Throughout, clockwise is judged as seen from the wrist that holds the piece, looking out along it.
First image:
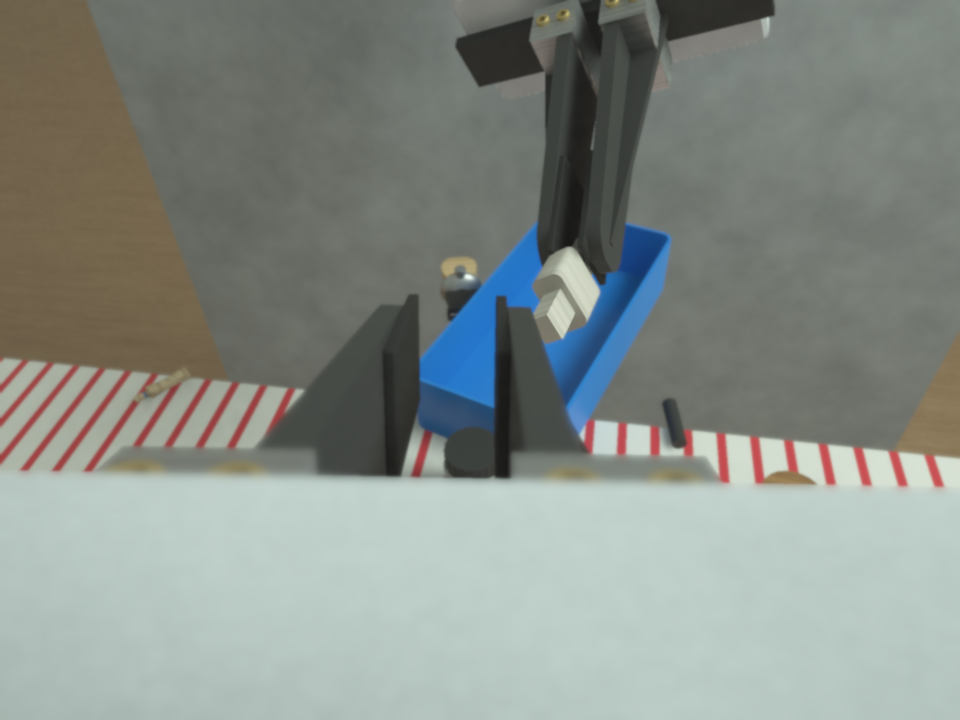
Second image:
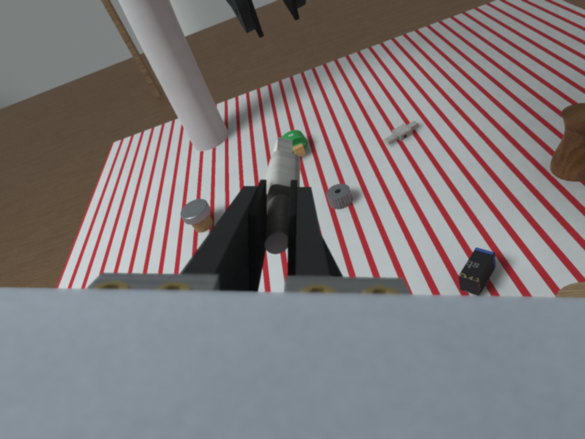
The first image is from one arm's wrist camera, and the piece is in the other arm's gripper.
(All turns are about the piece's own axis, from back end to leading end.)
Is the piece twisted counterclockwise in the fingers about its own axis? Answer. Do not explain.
No
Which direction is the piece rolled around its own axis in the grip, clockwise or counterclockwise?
Clockwise
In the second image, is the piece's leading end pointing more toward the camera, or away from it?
Away
